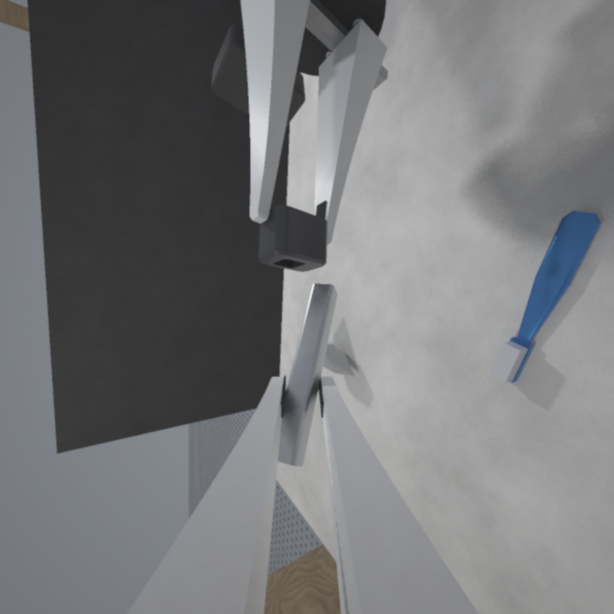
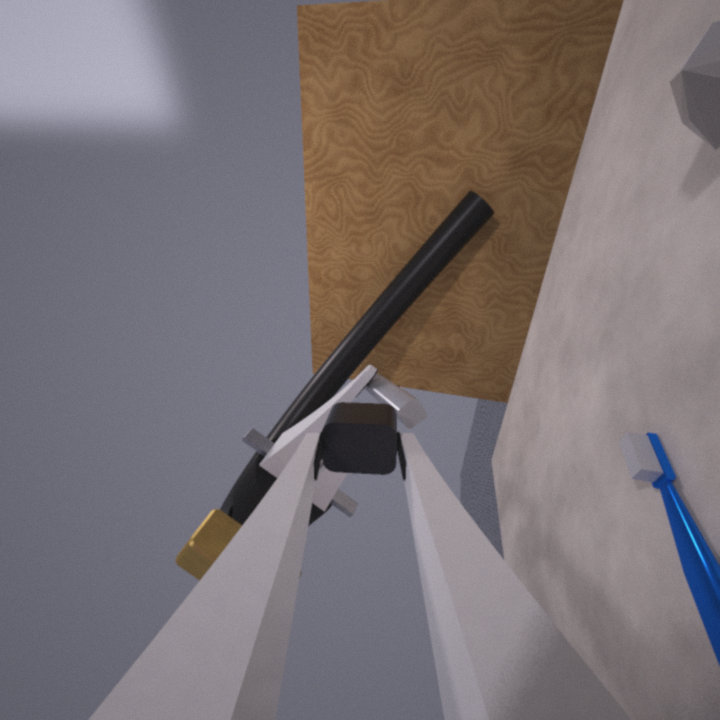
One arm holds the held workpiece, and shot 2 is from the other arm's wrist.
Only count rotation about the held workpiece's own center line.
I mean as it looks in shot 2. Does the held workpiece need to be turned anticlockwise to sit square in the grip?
yes

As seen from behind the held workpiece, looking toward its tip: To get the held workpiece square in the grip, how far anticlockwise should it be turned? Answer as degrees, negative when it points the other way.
-20
